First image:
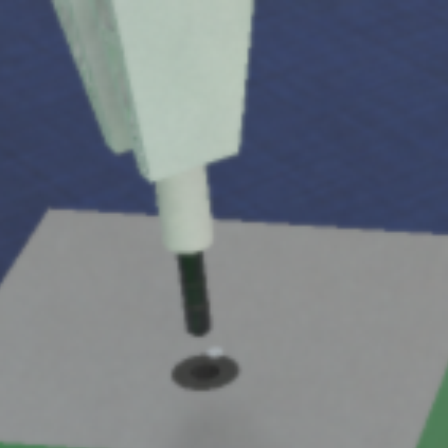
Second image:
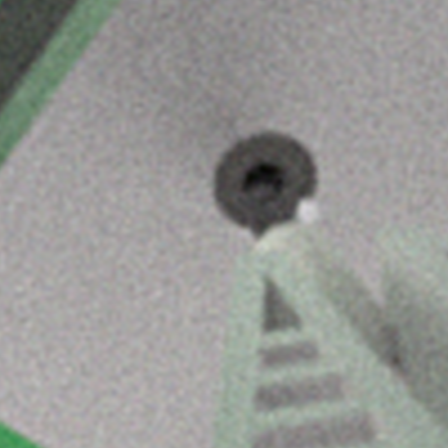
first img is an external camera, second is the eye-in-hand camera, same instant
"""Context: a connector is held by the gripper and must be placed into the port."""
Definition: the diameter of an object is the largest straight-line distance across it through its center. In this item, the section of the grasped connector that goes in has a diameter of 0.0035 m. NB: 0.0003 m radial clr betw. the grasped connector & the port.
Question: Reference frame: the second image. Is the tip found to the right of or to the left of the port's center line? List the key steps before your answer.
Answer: Tip at [259, 202], port at [265, 182]
Gap along the axis ≈ 7.7 mm
Pushed straight in, it lands at [243, 176]
Its miss has a component of 22.1 px left
Scale that way ≈ 11.3 px/mm
Offset = 22.1 / 11.3 = 2.0 mm
Final answer: left
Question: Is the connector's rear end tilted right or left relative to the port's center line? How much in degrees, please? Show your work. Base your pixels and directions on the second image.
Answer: Tip at [259, 202]
10 mm back along its center line: [284, 243]
If it were straight, that would be at [283, 241]
The difference has a component of 1.1 px right
At about 12.75 px/mm, that's 1.1 / 12.75 = 0.1 mm
Its rear end leans asin(0.1 / 10) = 1° that way, so its tip points left
Final answer: right, 1 degree
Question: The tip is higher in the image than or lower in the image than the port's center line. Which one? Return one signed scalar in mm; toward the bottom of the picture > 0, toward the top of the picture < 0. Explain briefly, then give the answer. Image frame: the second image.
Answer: Tip at [259, 202], port at [265, 182]
Gap along the axis ≈ 7.7 mm
Pushed straight in, it lands at [243, 176]
Its miss has a component of 5.1 px toward the top of the picture
Scale that way ≈ 10.69 px/mm
Offset = 5.1 / 10.69 = 0.5 mm
Final answer: -0.5
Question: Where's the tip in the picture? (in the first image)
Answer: [199, 332]
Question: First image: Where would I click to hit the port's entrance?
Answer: [205, 372]
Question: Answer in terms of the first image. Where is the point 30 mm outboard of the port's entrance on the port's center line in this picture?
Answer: [177, 178]
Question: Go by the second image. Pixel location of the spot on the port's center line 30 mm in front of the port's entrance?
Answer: [344, 304]
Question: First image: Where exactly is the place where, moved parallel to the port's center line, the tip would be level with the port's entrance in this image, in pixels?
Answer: [206, 380]
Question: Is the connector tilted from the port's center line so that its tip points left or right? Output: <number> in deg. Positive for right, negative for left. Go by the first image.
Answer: -1
